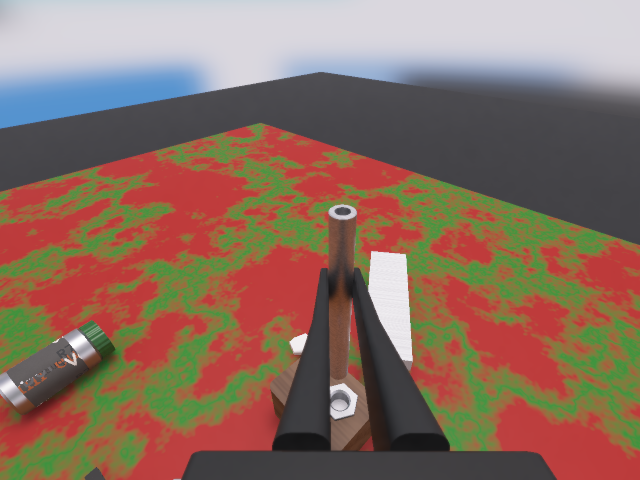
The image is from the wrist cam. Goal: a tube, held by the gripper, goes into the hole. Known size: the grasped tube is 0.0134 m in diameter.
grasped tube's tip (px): [338, 370]
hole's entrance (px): [339, 400]
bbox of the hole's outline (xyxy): [330, 391, 348, 409]
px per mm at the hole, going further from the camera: 1.3
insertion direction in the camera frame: [0.01, 0.82, 0.58]
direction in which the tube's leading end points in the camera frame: [0.01, 0.82, 0.58]
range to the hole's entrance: 27.9 cm
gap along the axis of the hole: 40.7 mm
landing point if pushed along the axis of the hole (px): [337, 401]
